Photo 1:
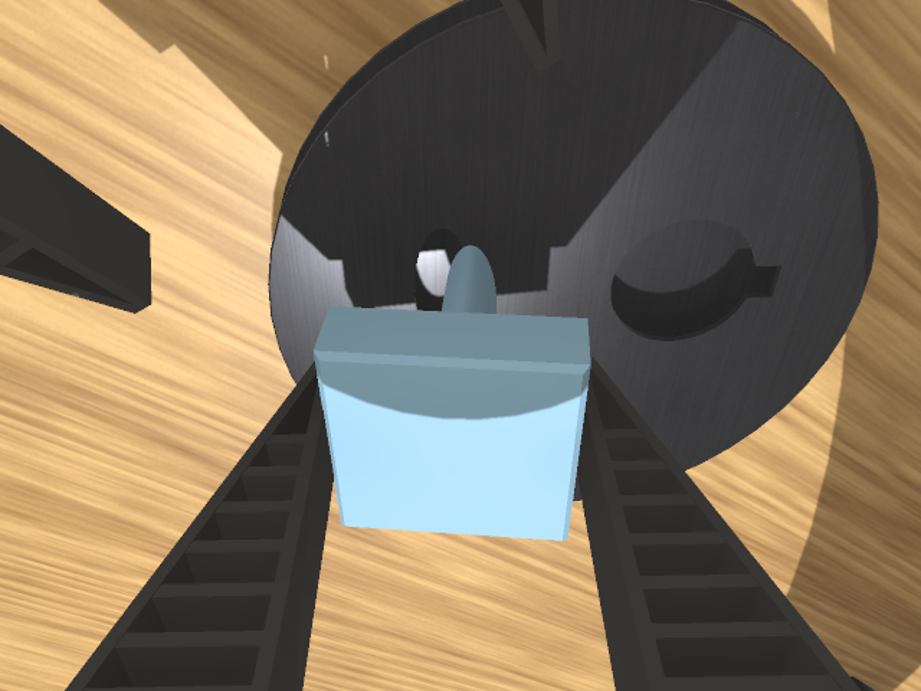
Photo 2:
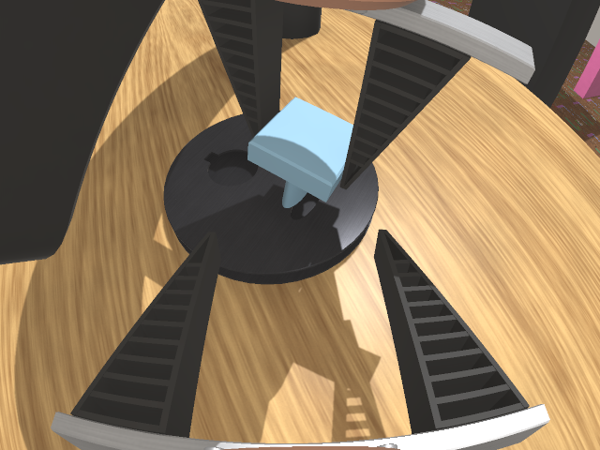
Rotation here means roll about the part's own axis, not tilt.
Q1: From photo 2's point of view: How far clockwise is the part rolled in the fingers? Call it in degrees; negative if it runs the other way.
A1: 0
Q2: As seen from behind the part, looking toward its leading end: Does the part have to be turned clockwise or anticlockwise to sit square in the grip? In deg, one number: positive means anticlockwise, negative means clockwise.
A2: 0
